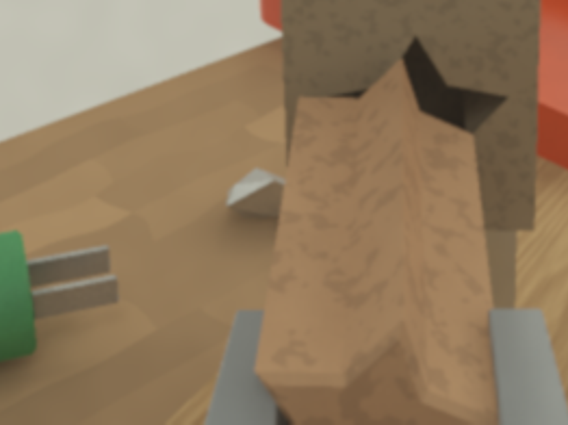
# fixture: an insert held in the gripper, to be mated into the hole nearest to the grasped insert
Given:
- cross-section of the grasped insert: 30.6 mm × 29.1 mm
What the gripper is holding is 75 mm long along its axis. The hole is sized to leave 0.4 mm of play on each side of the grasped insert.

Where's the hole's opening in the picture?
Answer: (415, 124)
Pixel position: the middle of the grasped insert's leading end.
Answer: (379, 138)
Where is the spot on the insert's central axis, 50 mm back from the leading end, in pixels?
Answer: (374, 312)
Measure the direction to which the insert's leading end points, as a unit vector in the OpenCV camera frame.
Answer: [0.01, -0.31, 0.95]
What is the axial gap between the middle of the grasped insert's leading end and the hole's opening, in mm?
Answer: 1.8 mm
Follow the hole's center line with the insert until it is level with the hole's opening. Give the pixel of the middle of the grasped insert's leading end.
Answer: (379, 133)
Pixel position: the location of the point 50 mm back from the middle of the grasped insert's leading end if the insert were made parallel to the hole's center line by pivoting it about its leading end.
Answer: (374, 312)
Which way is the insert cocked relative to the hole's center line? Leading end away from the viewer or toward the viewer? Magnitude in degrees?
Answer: 0°
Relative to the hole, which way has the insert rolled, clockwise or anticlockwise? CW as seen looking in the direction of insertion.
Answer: clockwise
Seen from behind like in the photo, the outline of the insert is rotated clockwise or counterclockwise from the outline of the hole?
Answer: clockwise
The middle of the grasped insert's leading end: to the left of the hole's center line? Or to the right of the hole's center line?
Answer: left
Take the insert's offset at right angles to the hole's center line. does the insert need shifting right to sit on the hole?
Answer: yes
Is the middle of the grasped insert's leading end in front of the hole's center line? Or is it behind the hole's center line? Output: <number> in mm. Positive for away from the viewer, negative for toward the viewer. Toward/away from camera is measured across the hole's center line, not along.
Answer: +1.8
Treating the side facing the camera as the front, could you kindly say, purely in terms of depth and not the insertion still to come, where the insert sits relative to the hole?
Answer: Behind it
